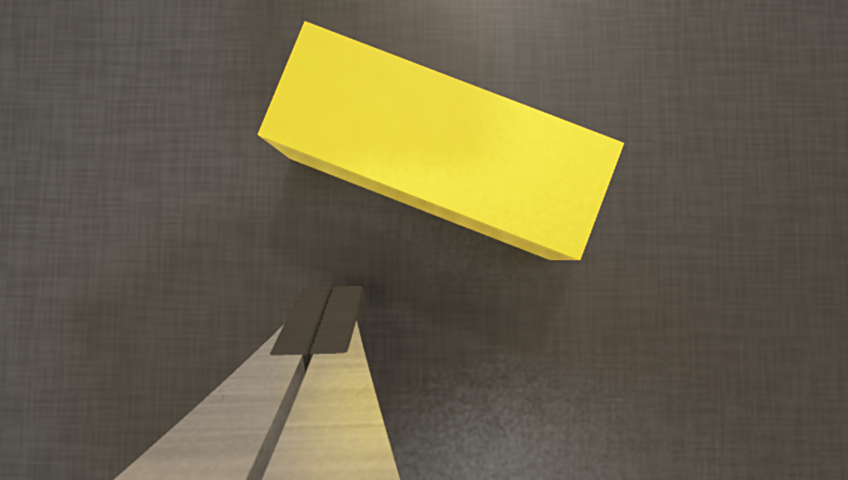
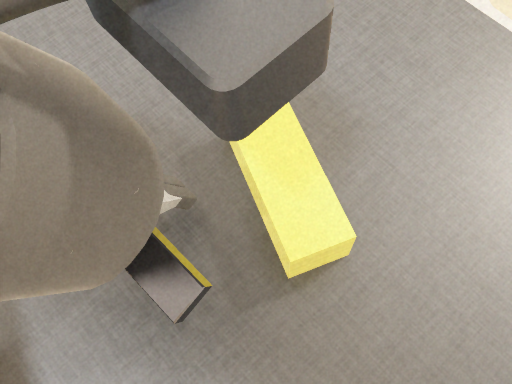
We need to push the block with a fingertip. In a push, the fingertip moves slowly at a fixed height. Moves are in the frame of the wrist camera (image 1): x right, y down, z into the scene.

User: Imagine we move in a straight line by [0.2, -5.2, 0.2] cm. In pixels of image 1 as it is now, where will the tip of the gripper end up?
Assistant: [344, 100]

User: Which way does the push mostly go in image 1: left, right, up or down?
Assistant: up

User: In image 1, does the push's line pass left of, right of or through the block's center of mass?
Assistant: Left of it

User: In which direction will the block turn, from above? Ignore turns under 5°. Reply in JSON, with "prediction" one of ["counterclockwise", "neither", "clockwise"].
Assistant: {"prediction": "clockwise"}
